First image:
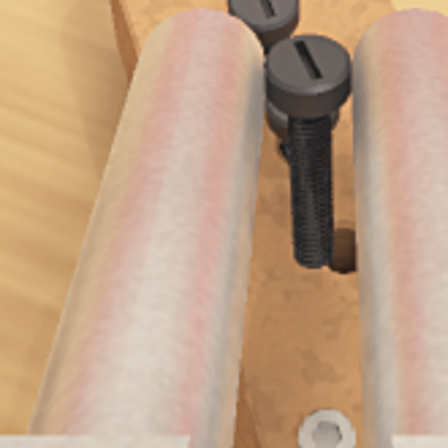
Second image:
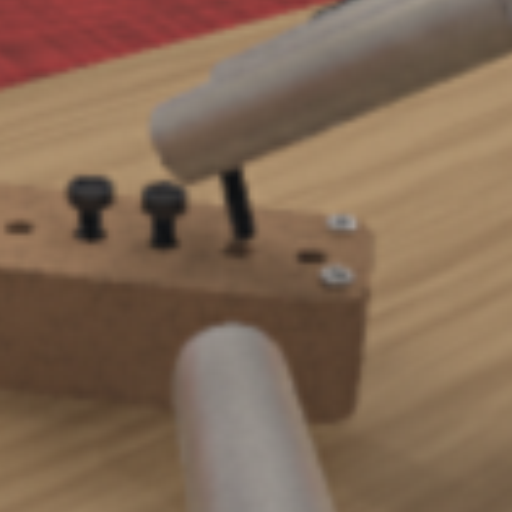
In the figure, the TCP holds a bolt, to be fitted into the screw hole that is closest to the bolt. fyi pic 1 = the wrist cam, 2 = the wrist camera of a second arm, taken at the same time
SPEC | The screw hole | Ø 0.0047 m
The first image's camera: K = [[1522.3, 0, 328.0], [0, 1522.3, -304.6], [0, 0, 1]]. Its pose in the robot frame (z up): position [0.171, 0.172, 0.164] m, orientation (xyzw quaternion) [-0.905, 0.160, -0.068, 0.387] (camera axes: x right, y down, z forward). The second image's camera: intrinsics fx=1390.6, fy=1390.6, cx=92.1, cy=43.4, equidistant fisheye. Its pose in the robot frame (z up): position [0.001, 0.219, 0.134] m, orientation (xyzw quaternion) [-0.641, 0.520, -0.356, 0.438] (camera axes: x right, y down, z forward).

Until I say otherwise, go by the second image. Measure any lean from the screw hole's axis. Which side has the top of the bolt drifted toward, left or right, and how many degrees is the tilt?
Left, 15°
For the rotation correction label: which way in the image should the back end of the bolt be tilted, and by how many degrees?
Right, 15°
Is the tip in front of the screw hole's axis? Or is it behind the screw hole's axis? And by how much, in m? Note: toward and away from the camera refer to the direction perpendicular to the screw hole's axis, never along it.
In front, 0.0038 m
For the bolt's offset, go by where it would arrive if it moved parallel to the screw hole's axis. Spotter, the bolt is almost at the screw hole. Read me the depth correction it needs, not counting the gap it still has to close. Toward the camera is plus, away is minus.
-3.8 mm
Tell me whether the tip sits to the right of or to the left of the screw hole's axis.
Right
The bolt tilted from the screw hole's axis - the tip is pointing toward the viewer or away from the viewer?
Toward
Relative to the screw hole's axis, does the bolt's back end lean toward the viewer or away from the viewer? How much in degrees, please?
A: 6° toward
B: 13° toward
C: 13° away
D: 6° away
D
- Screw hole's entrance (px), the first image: (344, 248)
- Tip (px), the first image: (313, 253)
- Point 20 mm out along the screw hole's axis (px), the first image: (345, 140)
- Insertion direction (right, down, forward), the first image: [0.00, 0.72, 0.69]
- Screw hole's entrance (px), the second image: (237, 248)
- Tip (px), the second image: (245, 236)
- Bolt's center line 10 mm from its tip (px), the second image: (232, 178)
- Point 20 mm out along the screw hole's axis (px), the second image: (243, 135)
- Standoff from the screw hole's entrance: 0.0043 m
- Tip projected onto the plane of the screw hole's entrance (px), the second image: (244, 260)
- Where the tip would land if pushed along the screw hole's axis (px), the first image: (313, 274)
